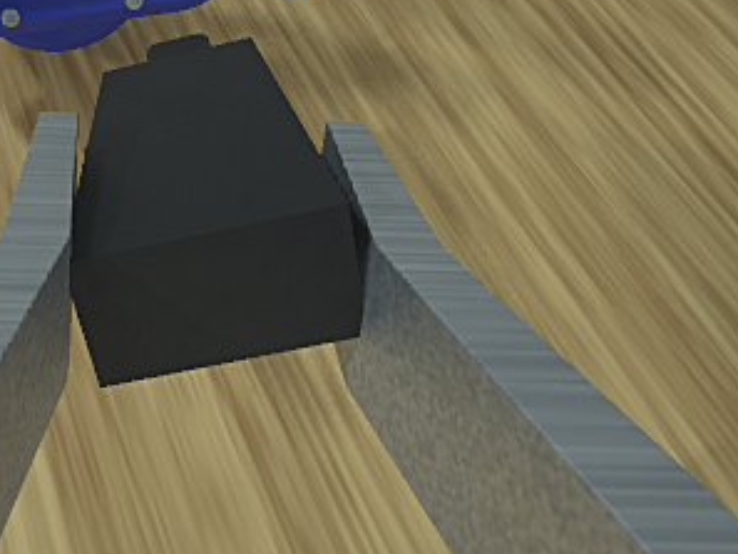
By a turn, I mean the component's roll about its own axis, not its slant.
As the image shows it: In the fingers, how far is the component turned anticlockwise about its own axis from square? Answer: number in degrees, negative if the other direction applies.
16

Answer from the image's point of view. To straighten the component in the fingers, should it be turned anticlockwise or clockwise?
Clockwise

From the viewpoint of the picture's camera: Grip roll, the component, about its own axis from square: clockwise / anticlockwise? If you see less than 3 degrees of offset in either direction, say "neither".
Anticlockwise

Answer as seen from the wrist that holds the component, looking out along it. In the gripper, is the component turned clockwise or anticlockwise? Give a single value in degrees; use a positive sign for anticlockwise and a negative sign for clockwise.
16
